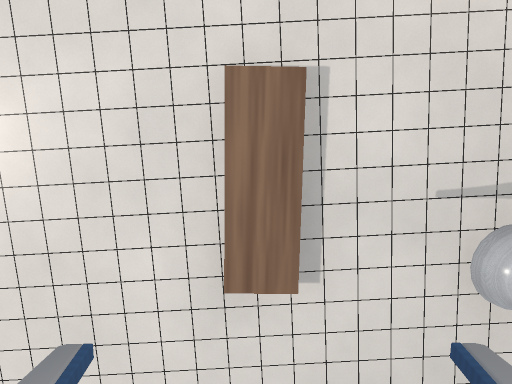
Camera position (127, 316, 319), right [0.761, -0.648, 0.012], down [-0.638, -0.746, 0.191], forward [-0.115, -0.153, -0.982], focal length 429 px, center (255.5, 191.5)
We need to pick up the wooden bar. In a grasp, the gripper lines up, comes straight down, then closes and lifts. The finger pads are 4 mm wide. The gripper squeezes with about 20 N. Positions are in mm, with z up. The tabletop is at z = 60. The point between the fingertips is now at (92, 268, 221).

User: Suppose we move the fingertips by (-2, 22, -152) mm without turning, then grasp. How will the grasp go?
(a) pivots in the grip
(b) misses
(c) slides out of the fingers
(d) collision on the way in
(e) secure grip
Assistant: e
